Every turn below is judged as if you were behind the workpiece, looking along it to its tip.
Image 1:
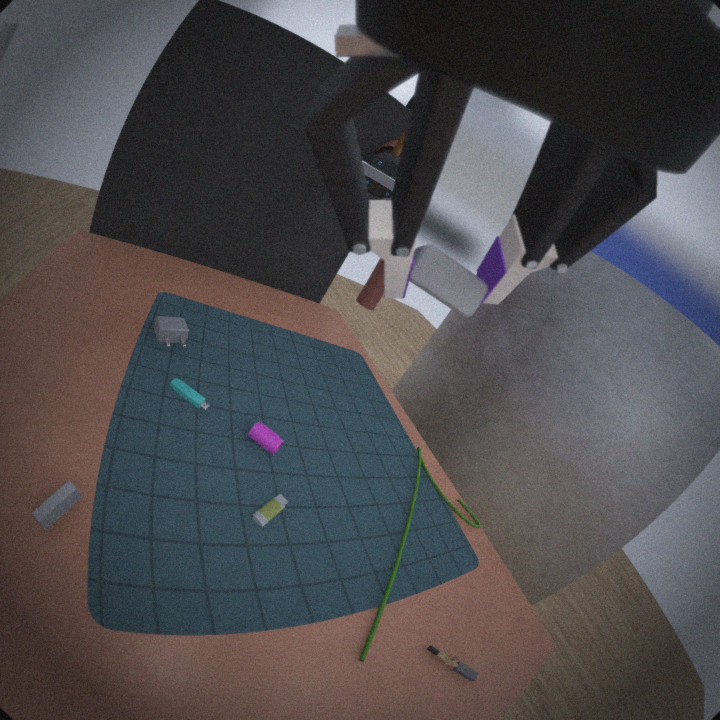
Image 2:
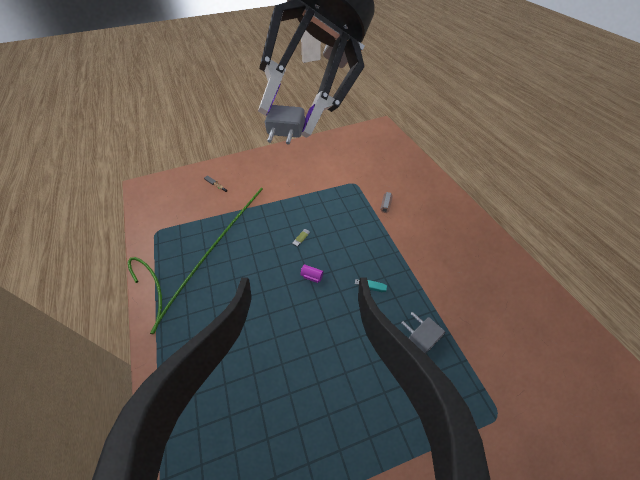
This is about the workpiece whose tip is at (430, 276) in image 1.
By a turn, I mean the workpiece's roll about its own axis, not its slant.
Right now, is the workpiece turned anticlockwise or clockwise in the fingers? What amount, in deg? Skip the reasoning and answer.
Clockwise, 30°
